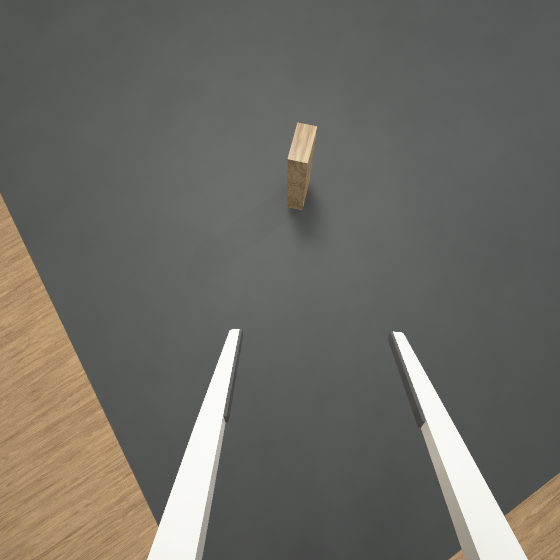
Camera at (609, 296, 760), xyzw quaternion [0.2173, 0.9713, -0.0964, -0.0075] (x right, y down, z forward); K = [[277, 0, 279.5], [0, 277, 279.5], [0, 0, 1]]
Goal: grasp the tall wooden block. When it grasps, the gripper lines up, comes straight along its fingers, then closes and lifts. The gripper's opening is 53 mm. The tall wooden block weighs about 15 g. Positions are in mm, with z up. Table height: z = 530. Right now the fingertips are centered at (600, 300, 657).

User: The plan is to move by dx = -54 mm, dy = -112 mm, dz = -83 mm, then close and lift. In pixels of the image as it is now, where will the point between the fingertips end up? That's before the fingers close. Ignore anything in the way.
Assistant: (302, 163)

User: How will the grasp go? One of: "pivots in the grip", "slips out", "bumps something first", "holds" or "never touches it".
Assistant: holds

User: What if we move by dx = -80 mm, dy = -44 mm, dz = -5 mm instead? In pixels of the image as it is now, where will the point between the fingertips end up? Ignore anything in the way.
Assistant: (436, 157)

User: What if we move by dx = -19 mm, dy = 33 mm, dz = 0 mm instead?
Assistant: (406, 398)

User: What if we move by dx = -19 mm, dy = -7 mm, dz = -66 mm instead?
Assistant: (328, 309)
